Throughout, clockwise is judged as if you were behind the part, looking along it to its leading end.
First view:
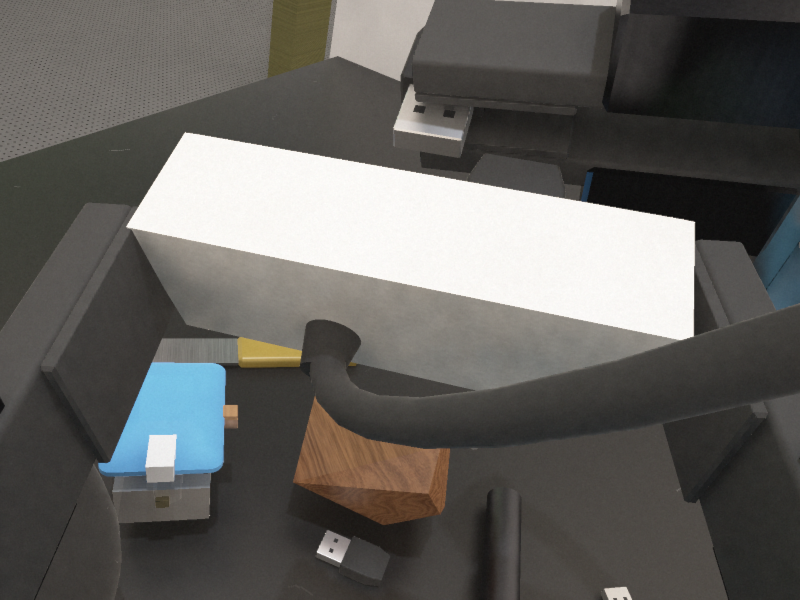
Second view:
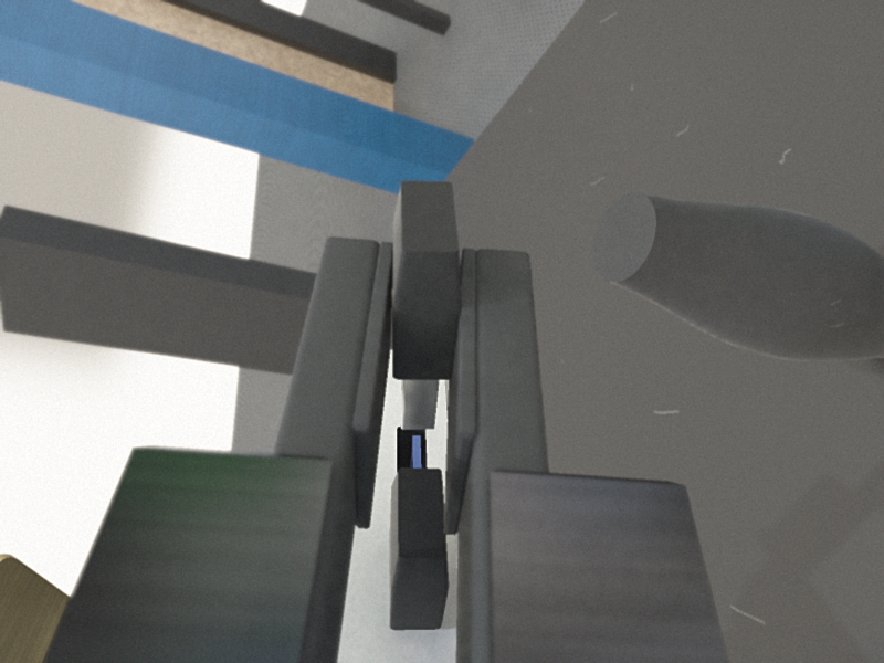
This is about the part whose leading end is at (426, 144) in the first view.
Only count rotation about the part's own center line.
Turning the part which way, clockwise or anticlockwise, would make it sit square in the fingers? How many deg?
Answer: Clockwise, 4.7 degrees
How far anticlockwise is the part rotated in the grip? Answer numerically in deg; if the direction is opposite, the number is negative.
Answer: 4.7
